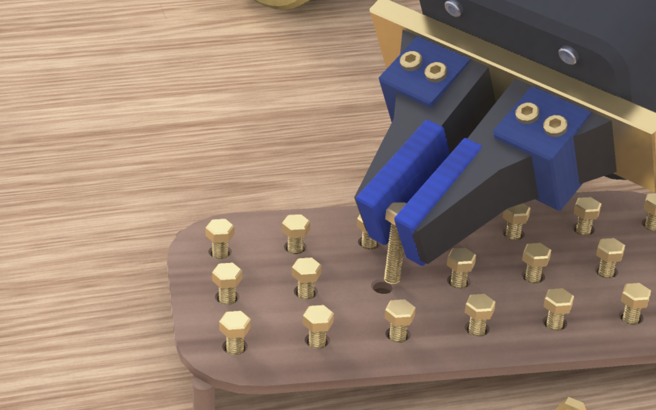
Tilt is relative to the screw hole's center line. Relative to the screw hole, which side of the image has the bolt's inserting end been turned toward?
Left
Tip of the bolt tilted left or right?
Left
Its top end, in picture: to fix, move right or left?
left
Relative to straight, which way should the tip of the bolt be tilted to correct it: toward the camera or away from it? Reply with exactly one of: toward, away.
away
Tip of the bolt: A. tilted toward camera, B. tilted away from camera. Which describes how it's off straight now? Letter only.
A
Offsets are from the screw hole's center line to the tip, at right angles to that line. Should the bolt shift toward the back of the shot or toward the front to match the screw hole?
Toward the front
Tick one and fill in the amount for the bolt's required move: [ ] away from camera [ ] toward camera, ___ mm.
Toward camera, 1 mm
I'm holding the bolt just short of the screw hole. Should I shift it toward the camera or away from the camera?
I should shift it toward the camera.
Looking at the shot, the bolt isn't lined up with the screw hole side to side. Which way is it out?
Right
